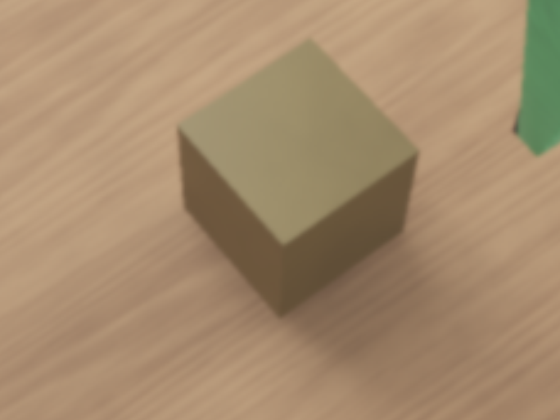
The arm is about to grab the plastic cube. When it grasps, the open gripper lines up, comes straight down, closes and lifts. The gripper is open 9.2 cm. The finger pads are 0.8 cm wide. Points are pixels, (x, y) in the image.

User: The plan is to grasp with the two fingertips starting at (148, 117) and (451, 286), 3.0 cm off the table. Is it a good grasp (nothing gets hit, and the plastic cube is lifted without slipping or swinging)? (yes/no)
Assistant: yes
